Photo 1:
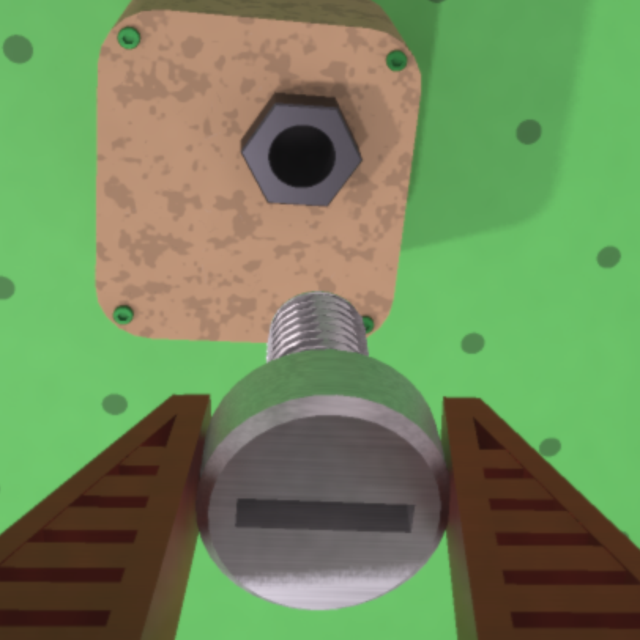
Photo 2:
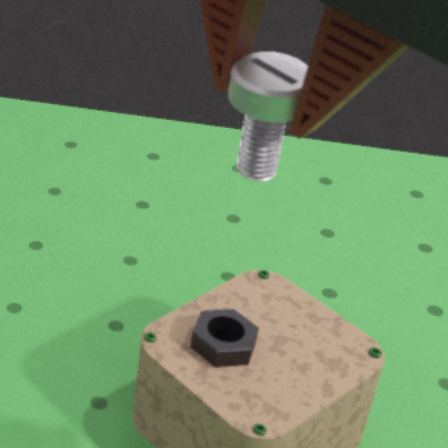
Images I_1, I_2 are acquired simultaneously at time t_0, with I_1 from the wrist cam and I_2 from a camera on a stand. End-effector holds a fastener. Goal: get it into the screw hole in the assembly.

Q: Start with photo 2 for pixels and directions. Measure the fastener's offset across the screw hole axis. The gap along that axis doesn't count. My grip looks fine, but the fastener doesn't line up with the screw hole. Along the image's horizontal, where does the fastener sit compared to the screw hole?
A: To the right of it.
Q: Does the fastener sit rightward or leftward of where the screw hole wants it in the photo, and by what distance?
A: Rightward, 0.7 mm
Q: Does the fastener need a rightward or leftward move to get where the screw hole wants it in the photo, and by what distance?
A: Leftward, 0.7 mm
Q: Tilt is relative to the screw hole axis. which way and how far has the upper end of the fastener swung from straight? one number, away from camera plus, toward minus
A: -3.3°
